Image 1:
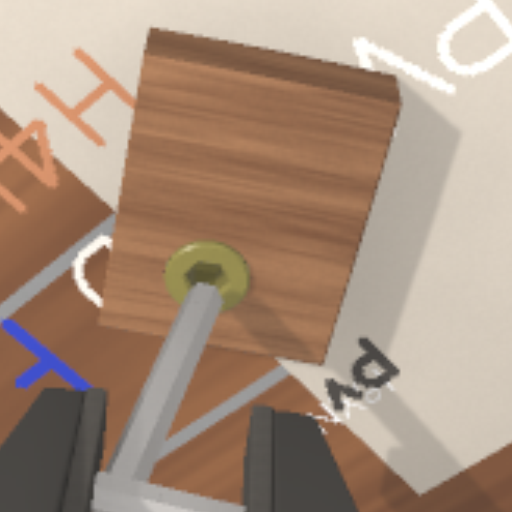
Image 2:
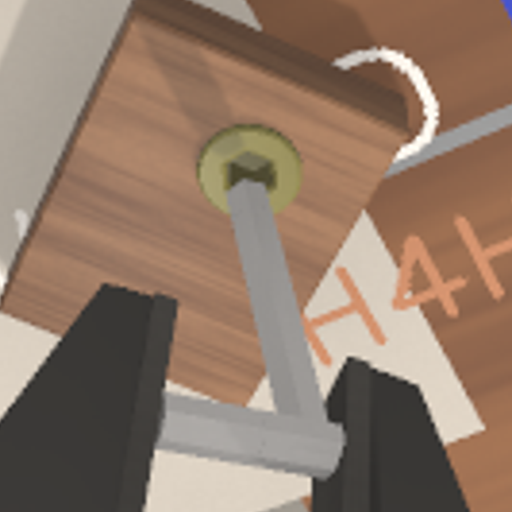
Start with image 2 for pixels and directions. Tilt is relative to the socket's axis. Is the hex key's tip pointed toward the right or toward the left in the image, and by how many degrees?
Toward the left, 11°
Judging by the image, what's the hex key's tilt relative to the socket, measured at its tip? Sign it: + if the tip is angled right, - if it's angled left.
-11°
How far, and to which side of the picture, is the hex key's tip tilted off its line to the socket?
11° to the left
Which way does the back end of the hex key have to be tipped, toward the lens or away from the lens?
Toward the lens
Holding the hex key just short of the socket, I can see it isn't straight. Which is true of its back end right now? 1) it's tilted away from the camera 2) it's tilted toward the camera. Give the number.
1
